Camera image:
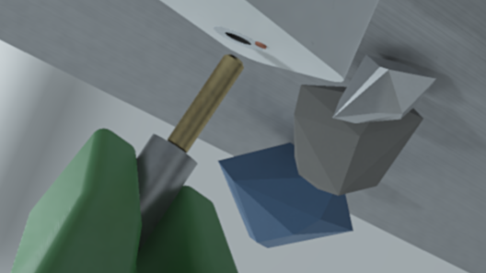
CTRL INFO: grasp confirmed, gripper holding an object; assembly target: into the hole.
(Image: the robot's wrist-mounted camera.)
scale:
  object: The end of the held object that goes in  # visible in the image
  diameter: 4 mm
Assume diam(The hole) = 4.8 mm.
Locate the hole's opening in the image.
(238, 38)

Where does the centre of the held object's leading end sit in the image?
(235, 58)

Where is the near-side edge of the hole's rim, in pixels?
(239, 35)

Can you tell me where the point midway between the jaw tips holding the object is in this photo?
(123, 212)

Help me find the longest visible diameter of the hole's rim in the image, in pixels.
29 px

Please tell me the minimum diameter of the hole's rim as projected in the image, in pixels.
6 px

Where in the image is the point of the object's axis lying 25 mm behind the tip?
(151, 184)

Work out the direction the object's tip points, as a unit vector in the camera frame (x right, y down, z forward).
[0.55, -0.83, 0.09]

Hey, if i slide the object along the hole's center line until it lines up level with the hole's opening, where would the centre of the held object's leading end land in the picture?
(244, 40)

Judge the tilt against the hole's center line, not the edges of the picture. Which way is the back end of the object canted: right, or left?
It's canted left.
